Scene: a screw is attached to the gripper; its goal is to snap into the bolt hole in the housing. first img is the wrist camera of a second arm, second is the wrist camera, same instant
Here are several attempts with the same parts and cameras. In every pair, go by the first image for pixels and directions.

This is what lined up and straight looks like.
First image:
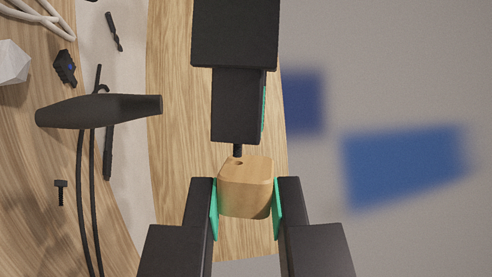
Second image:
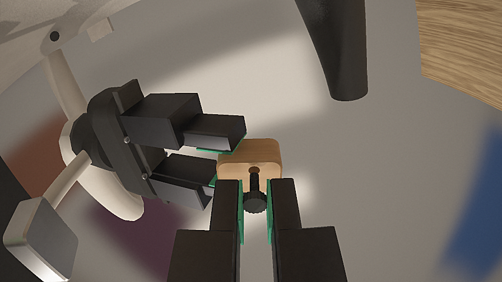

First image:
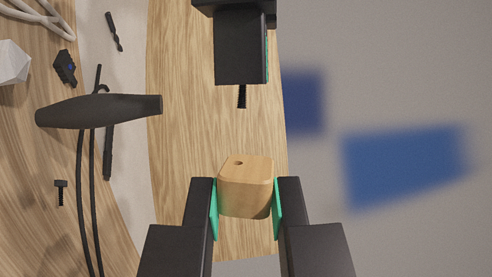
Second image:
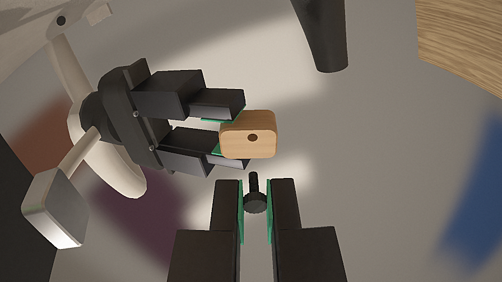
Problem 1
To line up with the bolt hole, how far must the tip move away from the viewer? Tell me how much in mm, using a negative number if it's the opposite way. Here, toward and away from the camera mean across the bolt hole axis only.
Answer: 0
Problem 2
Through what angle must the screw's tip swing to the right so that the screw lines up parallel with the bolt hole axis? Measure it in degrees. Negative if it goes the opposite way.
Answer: 0
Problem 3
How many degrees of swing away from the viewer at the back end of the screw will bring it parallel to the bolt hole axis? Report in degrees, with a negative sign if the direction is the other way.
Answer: -2
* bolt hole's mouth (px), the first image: x=236, y=162
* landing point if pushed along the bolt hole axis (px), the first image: x=239, y=163
